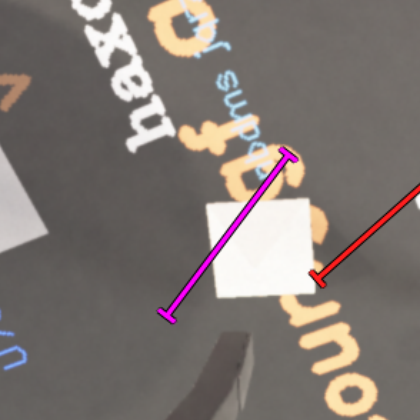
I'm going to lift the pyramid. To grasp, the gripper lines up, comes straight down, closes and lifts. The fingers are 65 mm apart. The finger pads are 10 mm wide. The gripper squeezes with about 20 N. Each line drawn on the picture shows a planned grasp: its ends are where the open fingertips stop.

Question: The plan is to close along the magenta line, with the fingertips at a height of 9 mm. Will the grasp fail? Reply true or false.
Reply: true
